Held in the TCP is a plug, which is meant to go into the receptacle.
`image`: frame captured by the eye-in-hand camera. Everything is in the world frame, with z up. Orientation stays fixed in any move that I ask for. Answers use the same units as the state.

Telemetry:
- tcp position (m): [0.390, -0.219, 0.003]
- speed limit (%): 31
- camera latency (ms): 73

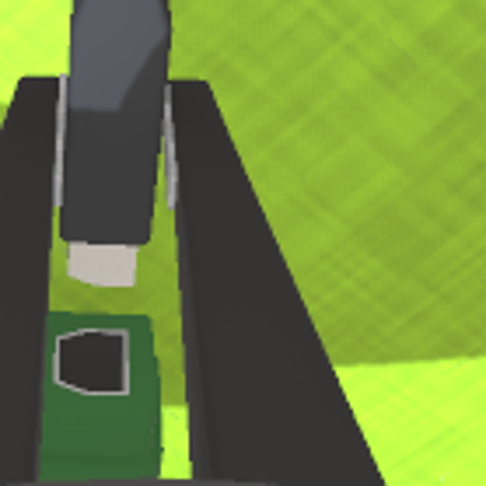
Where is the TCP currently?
[0.390, -0.219, 0.003]
